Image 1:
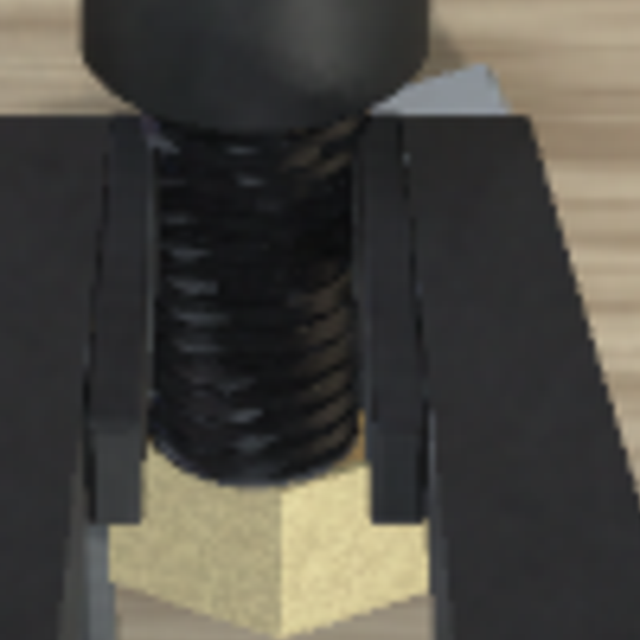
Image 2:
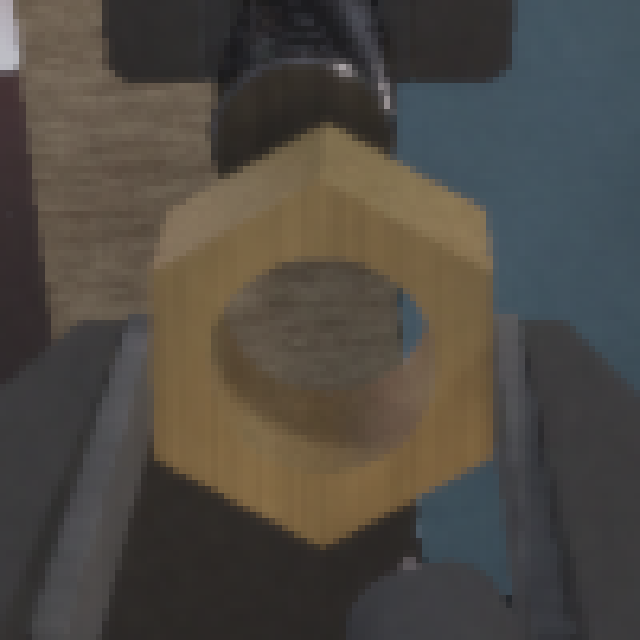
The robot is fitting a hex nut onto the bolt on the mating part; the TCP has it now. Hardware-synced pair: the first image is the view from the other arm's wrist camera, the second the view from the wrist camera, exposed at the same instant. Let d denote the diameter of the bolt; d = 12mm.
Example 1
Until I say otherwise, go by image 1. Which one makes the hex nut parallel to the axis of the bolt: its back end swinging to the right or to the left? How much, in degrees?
1° right

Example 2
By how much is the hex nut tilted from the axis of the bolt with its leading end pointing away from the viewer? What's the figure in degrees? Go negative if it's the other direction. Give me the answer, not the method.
6

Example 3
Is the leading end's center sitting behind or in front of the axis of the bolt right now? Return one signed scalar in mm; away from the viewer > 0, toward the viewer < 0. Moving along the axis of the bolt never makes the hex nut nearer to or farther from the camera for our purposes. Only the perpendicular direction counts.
8

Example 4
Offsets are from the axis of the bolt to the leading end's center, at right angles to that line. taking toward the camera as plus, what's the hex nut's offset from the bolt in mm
-8 mm

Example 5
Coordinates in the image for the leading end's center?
x=281, y=382

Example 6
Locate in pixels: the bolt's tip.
x=254, y=426

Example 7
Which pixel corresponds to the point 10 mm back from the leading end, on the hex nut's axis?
x=278, y=527

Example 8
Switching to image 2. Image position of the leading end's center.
x=327, y=293

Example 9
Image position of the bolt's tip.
x=302, y=144

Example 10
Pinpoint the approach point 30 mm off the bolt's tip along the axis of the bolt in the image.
x=285, y=418

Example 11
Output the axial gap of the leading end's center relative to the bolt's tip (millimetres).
3

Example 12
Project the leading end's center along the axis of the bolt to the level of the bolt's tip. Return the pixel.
x=328, y=266

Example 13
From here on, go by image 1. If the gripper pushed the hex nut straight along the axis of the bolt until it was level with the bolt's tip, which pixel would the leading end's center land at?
x=281, y=334
